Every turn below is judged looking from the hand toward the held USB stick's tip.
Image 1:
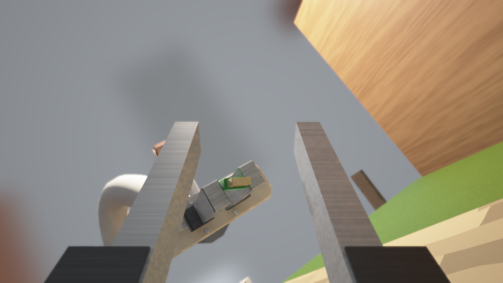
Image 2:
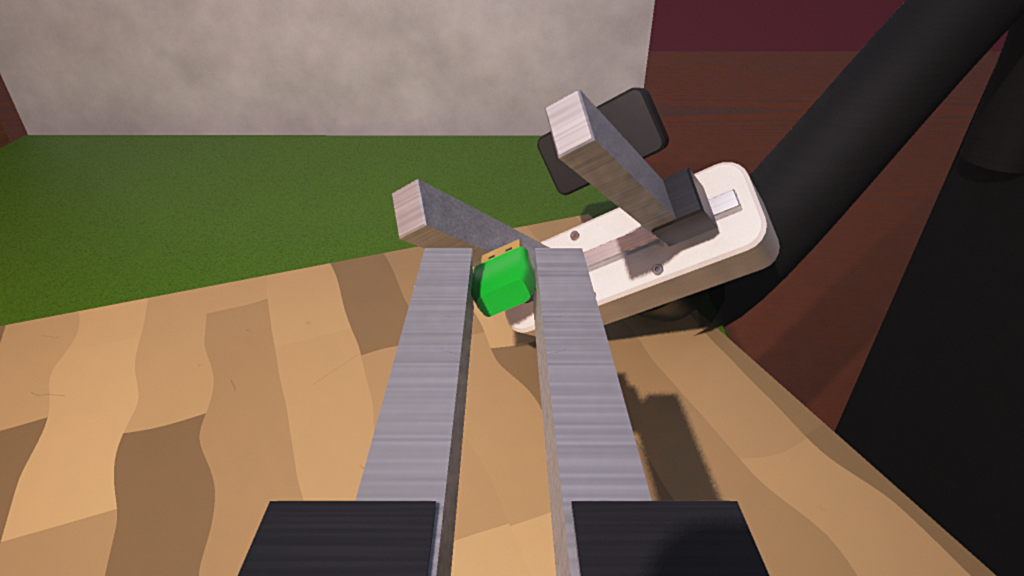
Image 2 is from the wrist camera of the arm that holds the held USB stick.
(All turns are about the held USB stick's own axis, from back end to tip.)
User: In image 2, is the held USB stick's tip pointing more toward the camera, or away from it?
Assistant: away
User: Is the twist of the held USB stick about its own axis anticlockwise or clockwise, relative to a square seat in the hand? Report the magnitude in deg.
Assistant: 25 degrees anticlockwise
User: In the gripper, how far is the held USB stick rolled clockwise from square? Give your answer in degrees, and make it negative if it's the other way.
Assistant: -25
